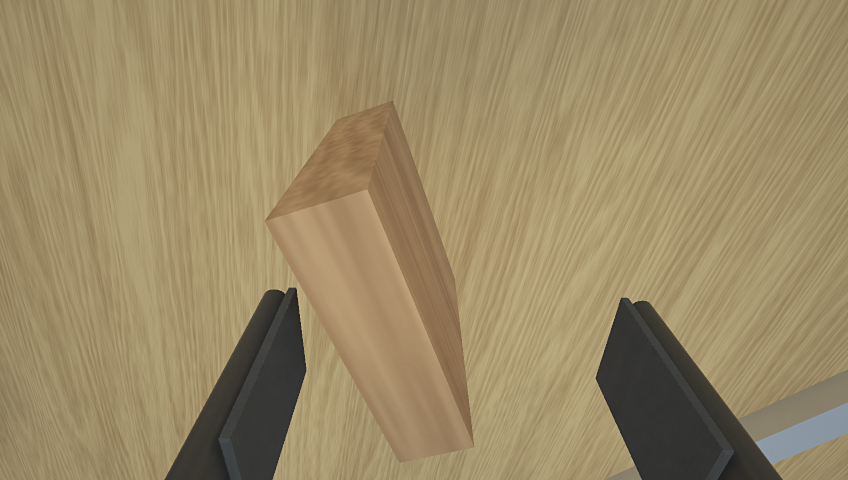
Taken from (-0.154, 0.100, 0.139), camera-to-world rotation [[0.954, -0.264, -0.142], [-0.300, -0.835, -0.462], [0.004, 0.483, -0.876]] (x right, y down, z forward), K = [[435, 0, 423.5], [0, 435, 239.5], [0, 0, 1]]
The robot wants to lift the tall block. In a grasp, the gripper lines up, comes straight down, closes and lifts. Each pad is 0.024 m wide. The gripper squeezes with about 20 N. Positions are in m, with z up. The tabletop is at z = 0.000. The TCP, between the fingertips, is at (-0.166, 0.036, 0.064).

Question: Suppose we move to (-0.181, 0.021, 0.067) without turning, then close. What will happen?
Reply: It's held firmly, and lifts cleanly.

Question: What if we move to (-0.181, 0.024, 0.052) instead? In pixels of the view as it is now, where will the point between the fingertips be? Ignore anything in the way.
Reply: (412, 348)
